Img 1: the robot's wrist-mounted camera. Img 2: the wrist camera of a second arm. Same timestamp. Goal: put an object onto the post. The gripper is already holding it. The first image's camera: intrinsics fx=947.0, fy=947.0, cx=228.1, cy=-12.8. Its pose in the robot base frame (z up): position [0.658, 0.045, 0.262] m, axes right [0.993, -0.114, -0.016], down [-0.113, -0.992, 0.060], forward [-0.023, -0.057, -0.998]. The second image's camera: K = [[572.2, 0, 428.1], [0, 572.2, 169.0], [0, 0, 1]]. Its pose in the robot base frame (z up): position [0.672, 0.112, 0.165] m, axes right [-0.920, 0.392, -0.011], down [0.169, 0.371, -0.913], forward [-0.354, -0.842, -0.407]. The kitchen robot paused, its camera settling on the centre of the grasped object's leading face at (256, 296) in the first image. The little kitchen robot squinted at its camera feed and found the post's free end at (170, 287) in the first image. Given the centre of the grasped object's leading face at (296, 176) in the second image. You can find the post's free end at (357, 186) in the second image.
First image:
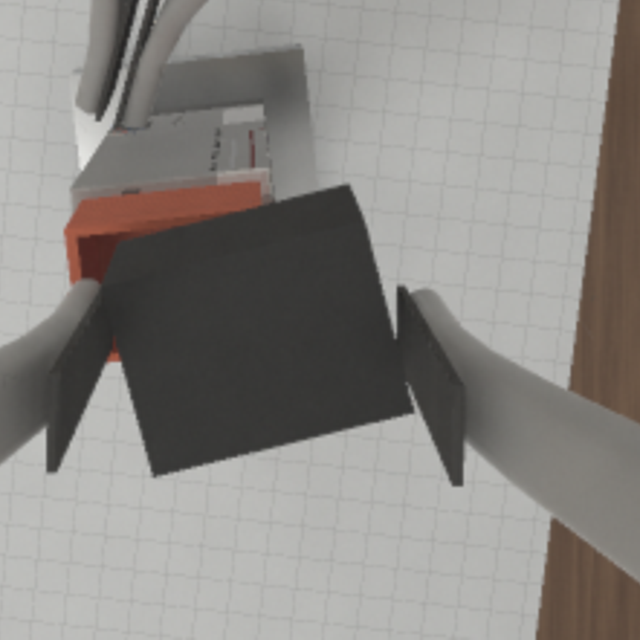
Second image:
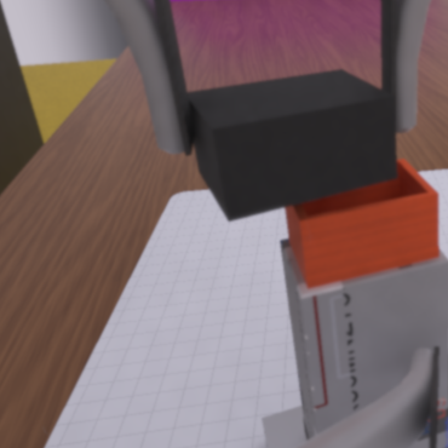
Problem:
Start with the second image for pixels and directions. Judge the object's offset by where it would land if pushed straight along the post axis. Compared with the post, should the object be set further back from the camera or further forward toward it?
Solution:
Further back
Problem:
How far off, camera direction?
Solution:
2.0 mm too close to the camera.
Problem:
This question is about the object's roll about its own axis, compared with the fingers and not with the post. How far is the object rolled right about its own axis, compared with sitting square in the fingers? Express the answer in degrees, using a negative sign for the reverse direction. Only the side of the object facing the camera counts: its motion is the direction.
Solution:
16
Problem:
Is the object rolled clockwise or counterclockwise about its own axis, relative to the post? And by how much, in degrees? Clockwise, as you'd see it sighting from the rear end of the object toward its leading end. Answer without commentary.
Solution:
Counterclockwise, 8°
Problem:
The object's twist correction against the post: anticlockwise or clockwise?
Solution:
The twist correction is clockwise.
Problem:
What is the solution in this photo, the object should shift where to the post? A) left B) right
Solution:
B
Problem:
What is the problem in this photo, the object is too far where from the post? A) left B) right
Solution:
A
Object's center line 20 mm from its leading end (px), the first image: (257, 349)
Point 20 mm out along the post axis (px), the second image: (352, 110)
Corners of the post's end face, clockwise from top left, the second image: (281, 179), (404, 158), (439, 193), (299, 221)
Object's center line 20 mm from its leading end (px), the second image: (287, 95)
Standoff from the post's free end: 5.2 mm
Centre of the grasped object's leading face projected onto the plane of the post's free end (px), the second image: (299, 195)
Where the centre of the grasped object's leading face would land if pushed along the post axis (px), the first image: (255, 284)
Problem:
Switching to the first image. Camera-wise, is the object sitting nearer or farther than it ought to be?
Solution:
nearer
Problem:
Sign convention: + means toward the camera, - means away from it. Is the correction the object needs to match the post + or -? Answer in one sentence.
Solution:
The correction is -.
